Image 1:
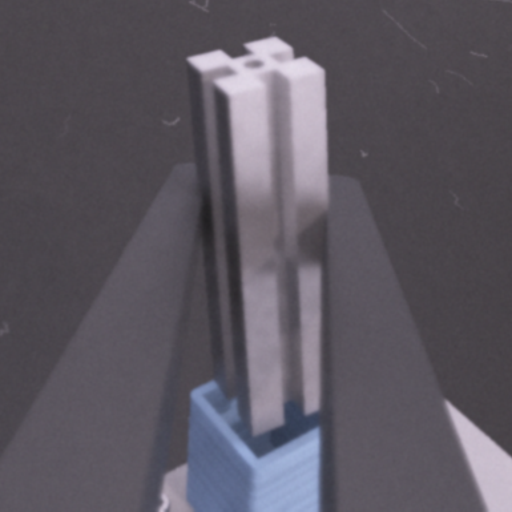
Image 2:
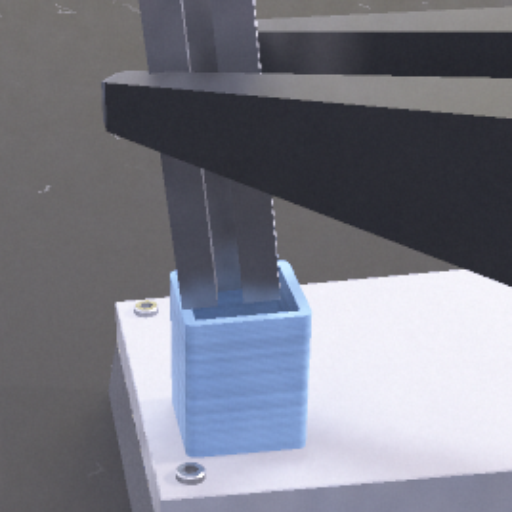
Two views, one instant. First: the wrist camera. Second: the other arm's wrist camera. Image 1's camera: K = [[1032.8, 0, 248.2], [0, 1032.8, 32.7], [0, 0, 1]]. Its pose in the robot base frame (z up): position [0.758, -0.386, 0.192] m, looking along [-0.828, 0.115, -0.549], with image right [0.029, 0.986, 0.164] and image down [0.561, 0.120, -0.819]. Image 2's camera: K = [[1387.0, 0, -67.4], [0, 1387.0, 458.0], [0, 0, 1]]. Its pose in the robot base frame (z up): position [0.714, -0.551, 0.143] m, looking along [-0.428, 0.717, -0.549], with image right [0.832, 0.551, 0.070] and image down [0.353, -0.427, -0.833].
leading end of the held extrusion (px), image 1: [273, 391]
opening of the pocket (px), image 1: [268, 406]
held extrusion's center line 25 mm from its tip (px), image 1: [265, 266]
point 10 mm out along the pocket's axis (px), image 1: [272, 360]
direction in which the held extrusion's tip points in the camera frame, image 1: [0.06, 0.93, 0.37]
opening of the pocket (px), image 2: [238, 292]
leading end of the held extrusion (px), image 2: [230, 279]
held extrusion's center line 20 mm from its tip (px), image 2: [217, 166]
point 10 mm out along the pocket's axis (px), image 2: [239, 234]
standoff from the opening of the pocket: 2 mm
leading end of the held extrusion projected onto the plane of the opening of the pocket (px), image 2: [230, 288]
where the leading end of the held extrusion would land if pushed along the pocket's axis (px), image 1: [272, 398]
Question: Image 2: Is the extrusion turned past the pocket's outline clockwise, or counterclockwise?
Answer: clockwise
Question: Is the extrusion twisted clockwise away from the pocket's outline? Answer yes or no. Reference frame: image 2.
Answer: Yes
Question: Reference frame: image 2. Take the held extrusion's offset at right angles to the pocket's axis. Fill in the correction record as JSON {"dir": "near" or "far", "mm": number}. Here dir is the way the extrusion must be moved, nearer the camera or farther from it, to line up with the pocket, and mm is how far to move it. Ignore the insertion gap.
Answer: {"dir": "near", "mm": 1}
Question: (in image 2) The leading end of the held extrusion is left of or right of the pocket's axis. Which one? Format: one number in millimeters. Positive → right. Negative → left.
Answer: -1
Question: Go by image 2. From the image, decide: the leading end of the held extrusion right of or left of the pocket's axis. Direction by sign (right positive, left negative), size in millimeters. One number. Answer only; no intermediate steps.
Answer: -1
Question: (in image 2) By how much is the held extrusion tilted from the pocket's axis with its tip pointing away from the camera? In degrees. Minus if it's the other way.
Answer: 4.6
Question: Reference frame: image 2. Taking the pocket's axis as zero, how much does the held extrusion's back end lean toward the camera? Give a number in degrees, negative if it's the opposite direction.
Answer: 4.6
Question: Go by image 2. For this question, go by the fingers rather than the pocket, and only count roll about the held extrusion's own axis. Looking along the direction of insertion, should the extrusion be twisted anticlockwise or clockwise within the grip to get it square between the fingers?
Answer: clockwise
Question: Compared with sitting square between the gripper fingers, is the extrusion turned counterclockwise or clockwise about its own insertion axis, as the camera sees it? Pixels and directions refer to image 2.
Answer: Counterclockwise
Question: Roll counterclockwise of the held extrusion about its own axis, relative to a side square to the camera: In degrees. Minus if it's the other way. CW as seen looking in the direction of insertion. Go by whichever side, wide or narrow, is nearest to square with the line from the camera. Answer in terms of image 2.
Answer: -2.9
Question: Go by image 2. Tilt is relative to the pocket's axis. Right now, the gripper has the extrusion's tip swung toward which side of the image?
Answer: Right
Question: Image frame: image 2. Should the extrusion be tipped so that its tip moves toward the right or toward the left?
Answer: Its tip should move toward the left.
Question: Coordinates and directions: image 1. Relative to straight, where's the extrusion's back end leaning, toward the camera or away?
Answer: It's leaning away from the camera.
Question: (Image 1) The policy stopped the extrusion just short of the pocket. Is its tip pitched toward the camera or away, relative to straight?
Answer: Its tip is pitched toward the camera.
